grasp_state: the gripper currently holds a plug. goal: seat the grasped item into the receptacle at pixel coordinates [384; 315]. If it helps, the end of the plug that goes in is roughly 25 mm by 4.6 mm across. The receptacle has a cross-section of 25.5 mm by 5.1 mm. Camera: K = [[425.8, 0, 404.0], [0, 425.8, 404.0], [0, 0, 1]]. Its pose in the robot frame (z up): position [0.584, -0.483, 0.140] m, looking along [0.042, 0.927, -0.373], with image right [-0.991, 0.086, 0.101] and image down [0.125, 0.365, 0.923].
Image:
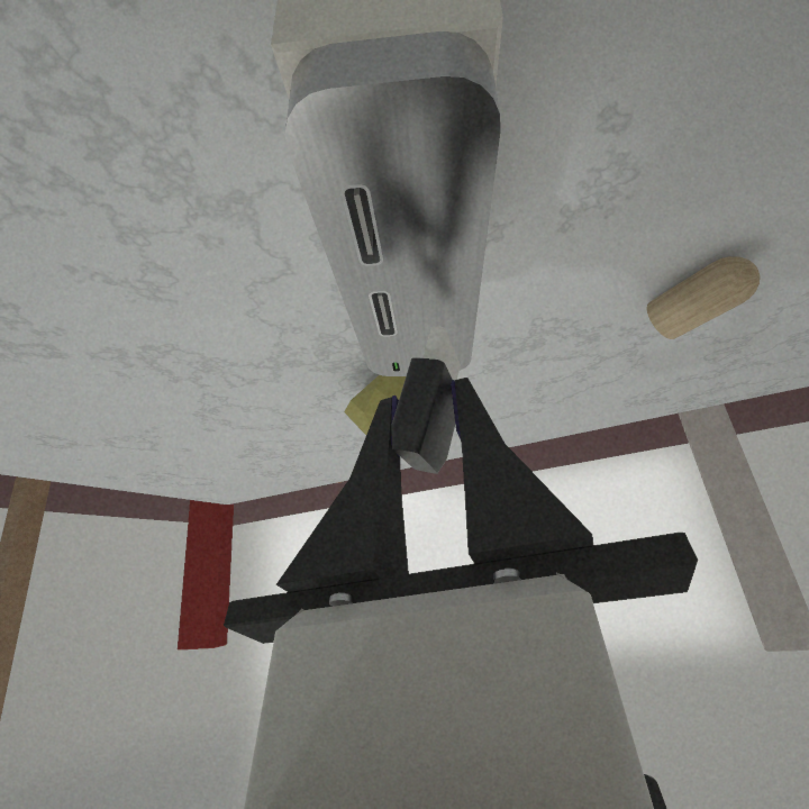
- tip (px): (446, 347)
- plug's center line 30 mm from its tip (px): (423, 433)
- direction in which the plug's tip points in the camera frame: [0.26, -0.91, 0.32]
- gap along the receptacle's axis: 0.013 m
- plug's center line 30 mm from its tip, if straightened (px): (452, 435)
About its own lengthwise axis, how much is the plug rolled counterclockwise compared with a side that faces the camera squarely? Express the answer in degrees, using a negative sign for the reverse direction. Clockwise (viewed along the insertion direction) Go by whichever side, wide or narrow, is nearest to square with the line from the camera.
21
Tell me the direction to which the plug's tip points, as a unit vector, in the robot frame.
[-0.36, -0.01, -0.93]
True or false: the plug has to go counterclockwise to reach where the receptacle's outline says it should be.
False.
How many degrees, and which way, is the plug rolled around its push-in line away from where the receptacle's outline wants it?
14° counterclockwise.
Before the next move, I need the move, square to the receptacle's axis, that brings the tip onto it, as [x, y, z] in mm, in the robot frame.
[20.4, -0.8, -1.6]
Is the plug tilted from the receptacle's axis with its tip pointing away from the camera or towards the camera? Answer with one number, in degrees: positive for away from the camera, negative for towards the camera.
-1
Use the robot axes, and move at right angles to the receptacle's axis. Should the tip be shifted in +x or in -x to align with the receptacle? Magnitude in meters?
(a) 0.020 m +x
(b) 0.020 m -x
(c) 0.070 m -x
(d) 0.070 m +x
a
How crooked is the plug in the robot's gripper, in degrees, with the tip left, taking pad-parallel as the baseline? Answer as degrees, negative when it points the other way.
-23
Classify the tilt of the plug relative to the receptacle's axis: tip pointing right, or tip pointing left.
right
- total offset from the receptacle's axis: 0.020 m
